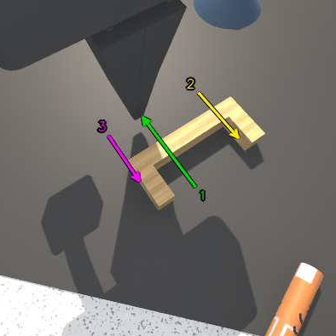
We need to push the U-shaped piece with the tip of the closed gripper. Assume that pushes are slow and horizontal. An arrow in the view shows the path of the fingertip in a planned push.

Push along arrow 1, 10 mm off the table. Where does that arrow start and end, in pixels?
From (195, 186) to (143, 117)

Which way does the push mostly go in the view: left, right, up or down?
up

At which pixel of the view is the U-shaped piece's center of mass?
(191, 144)

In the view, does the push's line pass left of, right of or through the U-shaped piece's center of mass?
Left of it

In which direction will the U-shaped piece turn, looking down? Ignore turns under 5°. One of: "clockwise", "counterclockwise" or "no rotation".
clockwise
